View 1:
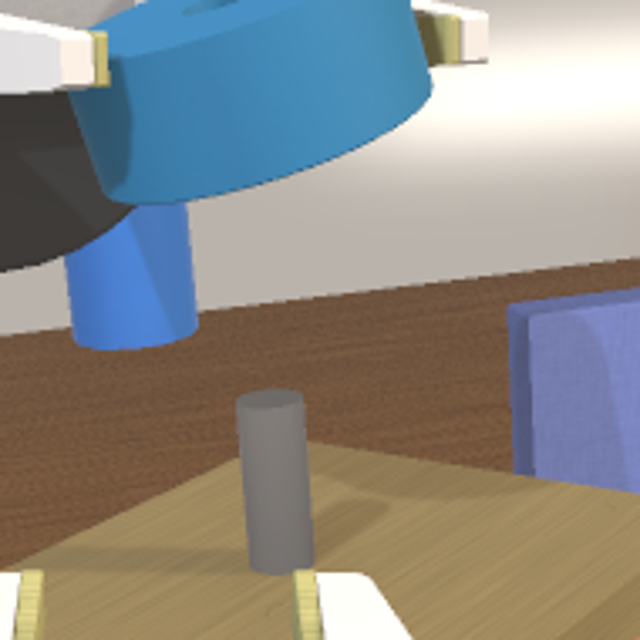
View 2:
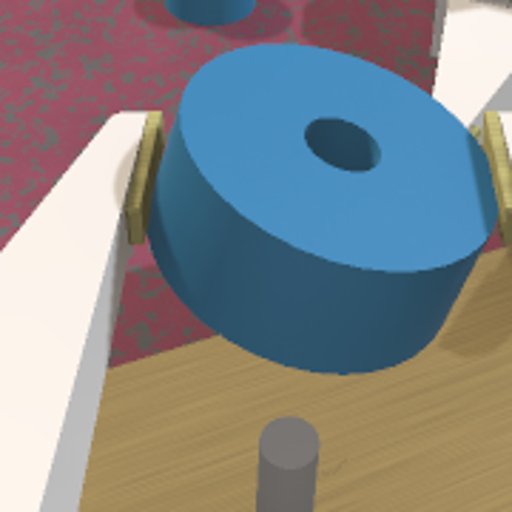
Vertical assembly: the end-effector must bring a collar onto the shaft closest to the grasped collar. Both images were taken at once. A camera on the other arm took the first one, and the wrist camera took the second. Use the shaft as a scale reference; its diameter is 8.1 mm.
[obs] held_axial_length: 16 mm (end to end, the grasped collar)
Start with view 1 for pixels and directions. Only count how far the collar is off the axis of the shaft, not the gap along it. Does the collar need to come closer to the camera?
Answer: No.

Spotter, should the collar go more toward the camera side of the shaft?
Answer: No

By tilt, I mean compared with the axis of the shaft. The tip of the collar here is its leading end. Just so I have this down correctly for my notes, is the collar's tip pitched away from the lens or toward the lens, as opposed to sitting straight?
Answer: Away

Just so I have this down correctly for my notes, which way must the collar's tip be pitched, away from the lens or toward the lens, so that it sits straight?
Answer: Toward

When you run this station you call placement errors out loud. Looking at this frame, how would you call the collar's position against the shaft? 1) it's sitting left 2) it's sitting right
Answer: 2

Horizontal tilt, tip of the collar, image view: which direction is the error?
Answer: Right
